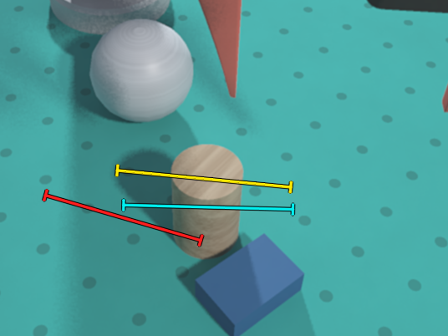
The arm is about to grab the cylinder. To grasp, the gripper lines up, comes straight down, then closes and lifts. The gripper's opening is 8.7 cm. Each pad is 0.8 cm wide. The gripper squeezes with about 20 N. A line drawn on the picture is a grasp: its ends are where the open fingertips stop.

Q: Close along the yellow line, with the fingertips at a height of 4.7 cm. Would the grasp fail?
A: No.
